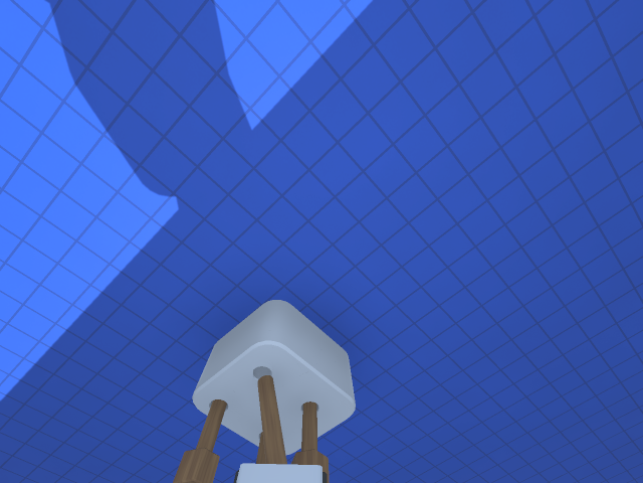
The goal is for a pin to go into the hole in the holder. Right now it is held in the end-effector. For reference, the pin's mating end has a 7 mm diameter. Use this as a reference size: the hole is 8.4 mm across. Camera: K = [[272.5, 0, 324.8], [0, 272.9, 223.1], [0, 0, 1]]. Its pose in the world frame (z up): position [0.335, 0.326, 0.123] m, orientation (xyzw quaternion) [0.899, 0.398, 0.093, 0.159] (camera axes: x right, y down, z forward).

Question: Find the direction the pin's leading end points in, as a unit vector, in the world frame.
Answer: [-0.19, -0.20, -0.96]
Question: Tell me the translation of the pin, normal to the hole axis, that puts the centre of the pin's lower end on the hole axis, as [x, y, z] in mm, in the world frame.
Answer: [-2.7, 0.2, 0.0]
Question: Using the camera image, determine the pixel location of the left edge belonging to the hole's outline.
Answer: (252, 372)
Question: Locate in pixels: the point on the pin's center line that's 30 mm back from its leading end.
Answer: (275, 453)
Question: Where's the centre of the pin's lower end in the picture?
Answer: (265, 381)
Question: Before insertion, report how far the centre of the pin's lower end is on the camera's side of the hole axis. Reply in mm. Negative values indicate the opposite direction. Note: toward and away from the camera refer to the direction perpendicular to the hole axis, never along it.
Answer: -1.7
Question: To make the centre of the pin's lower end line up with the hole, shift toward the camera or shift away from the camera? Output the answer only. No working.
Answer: Toward
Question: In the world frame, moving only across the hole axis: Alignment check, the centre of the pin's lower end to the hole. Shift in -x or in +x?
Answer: -x
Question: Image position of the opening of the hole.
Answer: (262, 373)
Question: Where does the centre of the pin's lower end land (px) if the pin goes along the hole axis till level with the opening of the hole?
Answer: (266, 377)
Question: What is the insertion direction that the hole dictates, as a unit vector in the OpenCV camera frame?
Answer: [-0.04, -0.36, 0.93]
